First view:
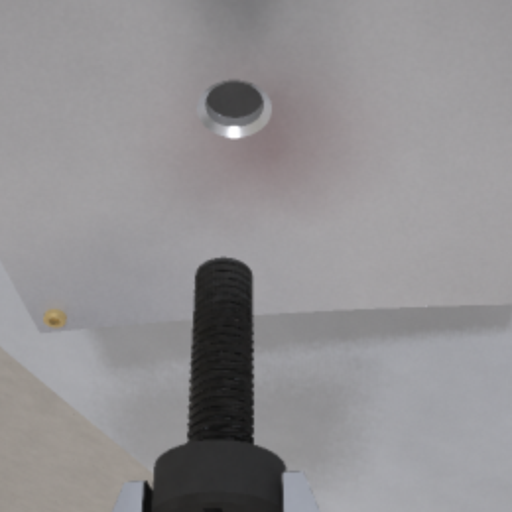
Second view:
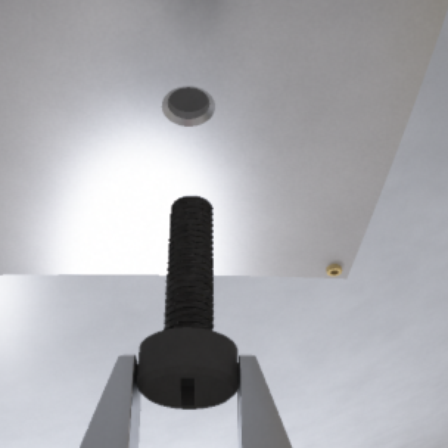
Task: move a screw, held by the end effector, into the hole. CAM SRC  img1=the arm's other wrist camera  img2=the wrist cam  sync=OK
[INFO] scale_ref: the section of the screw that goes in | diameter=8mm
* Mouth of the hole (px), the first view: [234, 109]
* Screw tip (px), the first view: [224, 275]
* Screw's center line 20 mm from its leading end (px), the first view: [221, 402]
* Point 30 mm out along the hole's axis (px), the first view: [231, 242]
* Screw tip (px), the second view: [191, 208]
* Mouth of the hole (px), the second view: [188, 106]
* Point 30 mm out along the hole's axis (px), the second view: [184, 205]
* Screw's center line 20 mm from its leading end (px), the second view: [189, 301]
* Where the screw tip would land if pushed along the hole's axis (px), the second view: [194, 96]
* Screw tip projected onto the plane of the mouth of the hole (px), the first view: [228, 124]
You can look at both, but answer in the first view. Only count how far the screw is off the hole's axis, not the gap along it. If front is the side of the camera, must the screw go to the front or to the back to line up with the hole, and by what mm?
To the front, 3 mm.
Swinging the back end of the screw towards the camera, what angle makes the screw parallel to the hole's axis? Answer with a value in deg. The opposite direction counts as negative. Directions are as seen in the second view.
0
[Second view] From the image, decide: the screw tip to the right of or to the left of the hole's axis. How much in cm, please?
0.1 cm right
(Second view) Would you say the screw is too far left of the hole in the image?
No
